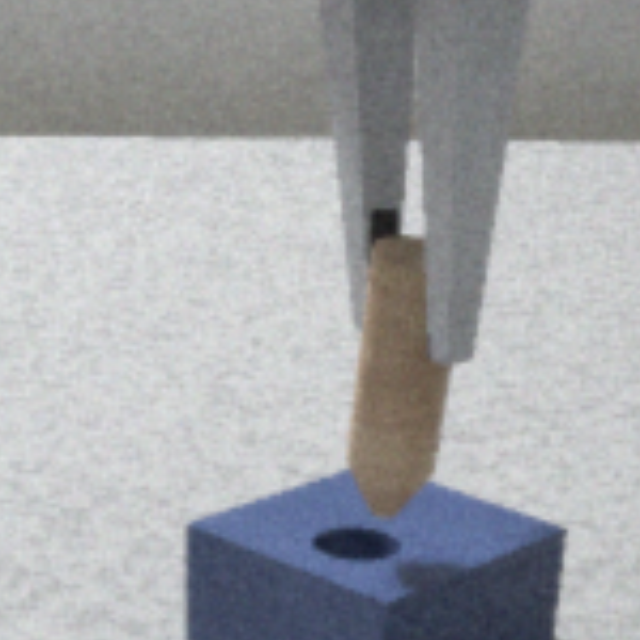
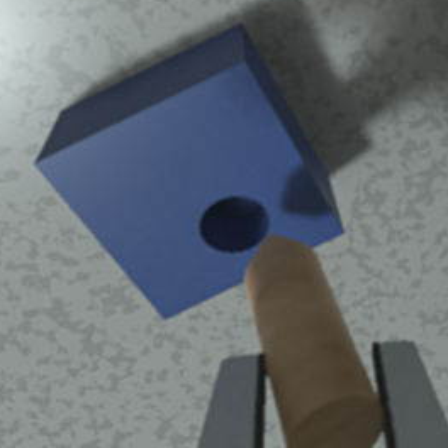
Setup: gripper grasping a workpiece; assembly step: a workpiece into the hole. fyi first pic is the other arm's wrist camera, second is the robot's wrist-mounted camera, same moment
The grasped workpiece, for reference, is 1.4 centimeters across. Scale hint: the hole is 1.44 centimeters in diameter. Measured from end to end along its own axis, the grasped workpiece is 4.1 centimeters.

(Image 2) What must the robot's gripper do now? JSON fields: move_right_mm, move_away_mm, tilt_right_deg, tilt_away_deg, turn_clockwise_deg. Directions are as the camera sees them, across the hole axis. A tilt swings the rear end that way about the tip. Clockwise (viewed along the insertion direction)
{"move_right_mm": -7.3, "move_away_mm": 0.8, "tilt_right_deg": -8, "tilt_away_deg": 1, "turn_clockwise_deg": 0}
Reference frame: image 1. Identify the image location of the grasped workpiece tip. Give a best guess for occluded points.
(383,511)
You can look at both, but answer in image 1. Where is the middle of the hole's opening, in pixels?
(356,543)
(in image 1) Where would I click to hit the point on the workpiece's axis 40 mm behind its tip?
(419,263)
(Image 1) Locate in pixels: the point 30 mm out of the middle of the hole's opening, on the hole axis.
(367,360)
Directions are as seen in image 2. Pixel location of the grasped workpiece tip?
(273,243)
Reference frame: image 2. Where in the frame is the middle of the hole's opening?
(234,225)
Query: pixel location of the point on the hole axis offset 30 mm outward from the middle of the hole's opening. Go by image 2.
(238,343)
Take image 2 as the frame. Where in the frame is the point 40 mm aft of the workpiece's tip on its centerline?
(334,426)
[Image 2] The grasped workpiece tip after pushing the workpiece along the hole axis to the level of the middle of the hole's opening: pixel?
(270,217)
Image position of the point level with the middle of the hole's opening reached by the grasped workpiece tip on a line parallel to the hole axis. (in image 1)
(380,559)
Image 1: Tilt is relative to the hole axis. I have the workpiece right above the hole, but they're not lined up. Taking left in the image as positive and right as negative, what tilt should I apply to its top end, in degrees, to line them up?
4°
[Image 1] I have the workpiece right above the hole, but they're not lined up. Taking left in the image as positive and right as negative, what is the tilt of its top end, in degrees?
-4°
